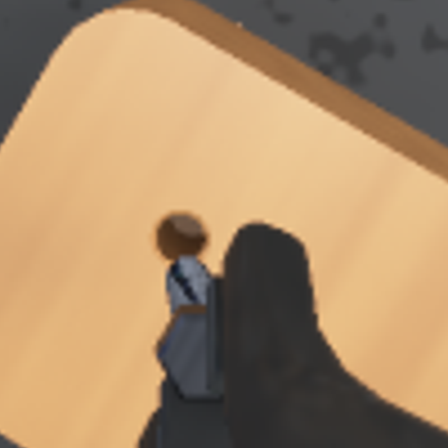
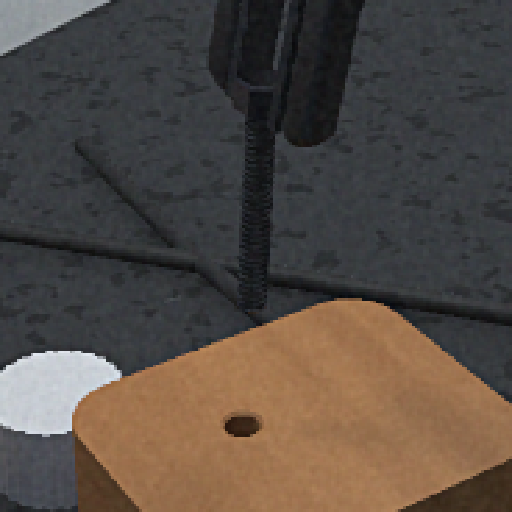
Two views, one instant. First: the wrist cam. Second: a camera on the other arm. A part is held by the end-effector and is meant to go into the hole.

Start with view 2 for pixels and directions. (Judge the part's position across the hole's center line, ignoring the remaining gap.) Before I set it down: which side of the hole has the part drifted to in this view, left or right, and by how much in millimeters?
Right, 2 millimeters
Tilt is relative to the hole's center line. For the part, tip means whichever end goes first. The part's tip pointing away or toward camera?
toward
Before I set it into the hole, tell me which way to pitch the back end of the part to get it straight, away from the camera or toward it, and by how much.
Toward the camera by 5°
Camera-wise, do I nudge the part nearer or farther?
nearer
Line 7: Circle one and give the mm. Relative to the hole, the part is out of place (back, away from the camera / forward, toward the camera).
Back, away from the camera, 1 mm
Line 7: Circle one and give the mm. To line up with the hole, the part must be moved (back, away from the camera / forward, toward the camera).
Forward, toward the camera, 1 mm
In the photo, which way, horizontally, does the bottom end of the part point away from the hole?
Left
